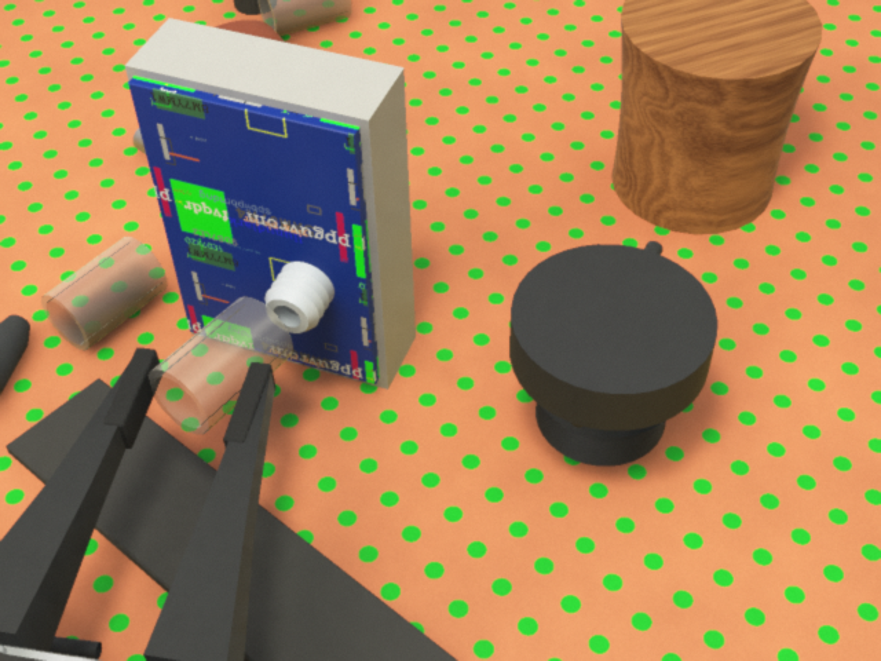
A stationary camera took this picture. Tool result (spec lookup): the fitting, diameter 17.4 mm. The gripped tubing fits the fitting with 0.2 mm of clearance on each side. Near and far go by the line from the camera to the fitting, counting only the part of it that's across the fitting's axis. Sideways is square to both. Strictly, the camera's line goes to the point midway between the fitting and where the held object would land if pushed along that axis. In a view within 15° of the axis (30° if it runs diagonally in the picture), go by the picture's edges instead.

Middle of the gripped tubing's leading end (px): [263, 328]
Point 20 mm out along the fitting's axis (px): [256, 365]
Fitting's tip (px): [287, 316]

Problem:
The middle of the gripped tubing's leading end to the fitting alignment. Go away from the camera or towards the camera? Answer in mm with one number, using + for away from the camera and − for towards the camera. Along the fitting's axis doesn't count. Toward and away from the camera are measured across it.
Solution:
-3
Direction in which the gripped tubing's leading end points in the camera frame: [0.58, -0.58, 0.57]
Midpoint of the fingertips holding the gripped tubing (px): [206, 367]
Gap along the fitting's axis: 5 mm

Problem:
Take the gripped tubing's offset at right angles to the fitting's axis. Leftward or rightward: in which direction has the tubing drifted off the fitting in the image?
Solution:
Leftward

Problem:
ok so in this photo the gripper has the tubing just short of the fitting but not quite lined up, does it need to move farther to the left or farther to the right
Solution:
farther to the right

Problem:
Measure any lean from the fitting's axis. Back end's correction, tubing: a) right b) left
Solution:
a
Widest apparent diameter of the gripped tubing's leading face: 78 px
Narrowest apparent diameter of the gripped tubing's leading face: 37 px
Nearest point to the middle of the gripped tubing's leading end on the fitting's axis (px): [278, 329]
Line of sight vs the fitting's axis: 54°
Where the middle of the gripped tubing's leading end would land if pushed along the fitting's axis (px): [272, 315]
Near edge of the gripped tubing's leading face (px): [273, 310]
